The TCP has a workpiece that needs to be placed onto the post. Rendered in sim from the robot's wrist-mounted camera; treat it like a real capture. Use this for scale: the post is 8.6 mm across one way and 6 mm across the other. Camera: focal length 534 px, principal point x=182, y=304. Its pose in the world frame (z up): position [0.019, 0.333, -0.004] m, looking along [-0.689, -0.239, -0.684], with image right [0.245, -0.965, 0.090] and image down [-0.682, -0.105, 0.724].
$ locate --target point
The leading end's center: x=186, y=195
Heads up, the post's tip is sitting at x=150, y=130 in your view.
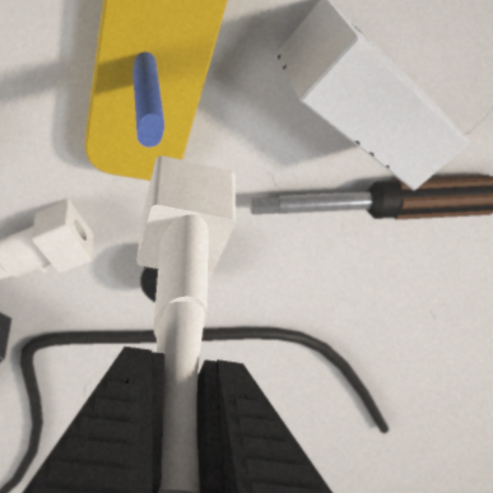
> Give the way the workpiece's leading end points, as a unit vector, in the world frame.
[0.19, -0.08, -0.98]
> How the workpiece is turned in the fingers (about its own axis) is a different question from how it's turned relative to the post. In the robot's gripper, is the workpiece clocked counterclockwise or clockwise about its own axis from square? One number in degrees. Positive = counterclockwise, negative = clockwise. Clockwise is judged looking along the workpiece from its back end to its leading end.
-1
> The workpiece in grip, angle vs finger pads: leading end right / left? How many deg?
0 degrees
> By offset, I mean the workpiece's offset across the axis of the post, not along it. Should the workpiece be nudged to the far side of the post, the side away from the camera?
No
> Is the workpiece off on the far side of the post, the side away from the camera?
Yes
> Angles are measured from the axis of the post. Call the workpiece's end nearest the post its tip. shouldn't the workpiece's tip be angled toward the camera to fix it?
no
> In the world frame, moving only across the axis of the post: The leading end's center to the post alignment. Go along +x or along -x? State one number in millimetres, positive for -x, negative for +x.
-1.2
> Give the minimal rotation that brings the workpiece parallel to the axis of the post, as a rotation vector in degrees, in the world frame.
[5, 11, 0]
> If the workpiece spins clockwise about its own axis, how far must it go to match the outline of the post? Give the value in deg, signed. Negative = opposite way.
+1
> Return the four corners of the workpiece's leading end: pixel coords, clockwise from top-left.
x=157, y=153, x=236, y=170, x=210, y=230, x=141, y=217
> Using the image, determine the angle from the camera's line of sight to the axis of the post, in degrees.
29 degrees
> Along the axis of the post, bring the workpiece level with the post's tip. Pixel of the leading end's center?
x=177, y=140
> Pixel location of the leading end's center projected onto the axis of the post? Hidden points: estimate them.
x=156, y=185
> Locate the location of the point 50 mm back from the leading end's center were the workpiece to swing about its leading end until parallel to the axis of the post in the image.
x=218, y=391
